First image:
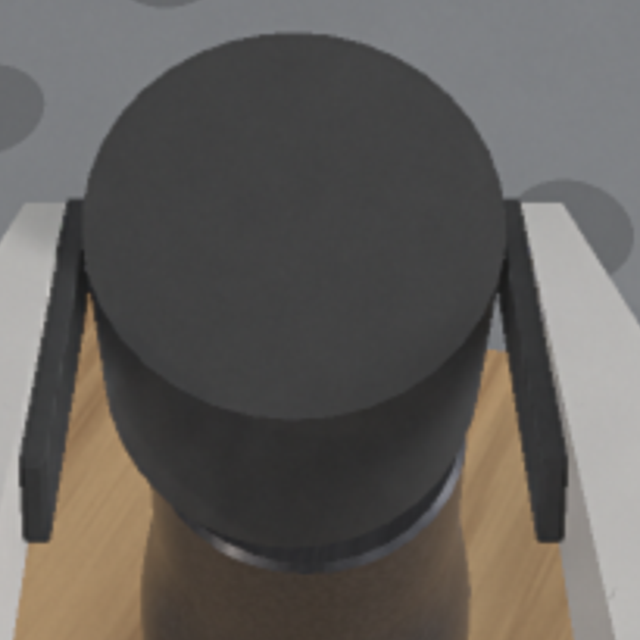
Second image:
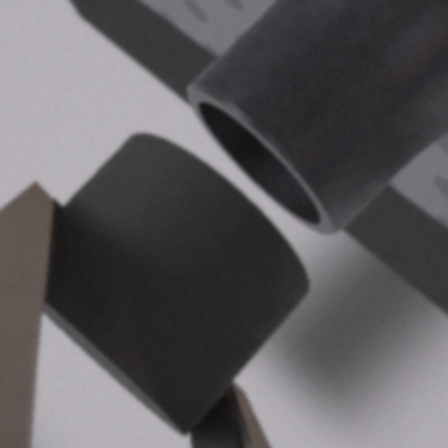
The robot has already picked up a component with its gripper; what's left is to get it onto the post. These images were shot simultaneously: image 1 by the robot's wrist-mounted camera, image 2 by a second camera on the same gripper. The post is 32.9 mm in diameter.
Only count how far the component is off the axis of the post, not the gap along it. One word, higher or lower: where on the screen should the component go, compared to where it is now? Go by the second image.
higher
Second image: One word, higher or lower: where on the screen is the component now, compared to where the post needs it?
lower
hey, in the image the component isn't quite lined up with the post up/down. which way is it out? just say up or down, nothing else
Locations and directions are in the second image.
down
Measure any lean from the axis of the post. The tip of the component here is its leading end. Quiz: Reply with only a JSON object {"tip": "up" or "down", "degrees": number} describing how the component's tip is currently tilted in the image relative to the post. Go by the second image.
{"tip": "up", "degrees": 3}
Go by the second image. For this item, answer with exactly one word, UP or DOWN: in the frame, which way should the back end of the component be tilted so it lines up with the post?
UP
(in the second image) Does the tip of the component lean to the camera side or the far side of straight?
It leans to the far side, by 9°.
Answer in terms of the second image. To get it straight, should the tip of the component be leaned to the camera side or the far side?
Lean it 9° to the camera side.
